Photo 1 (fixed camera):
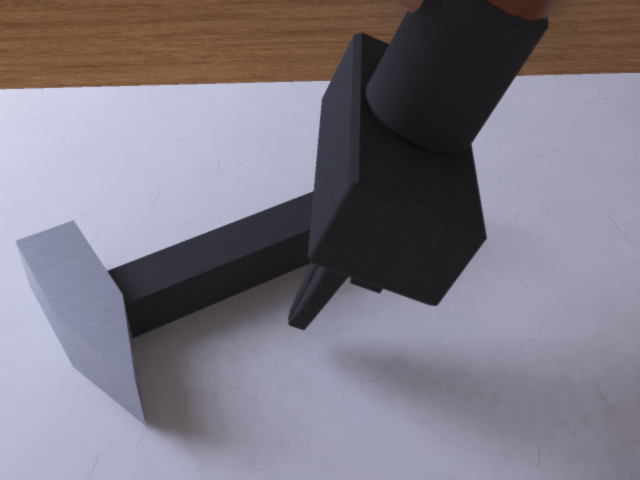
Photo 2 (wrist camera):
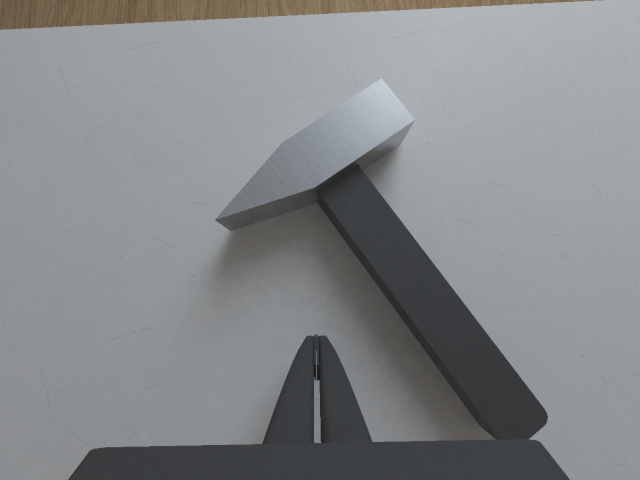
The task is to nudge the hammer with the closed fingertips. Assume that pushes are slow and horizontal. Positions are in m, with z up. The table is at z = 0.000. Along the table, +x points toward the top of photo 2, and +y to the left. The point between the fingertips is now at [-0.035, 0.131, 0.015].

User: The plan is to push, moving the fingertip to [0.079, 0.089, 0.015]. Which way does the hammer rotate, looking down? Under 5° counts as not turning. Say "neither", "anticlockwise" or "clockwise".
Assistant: anticlockwise

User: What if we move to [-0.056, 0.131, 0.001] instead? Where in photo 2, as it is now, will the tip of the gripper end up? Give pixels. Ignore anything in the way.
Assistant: [316, 376]

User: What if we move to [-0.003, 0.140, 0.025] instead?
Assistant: [300, 280]
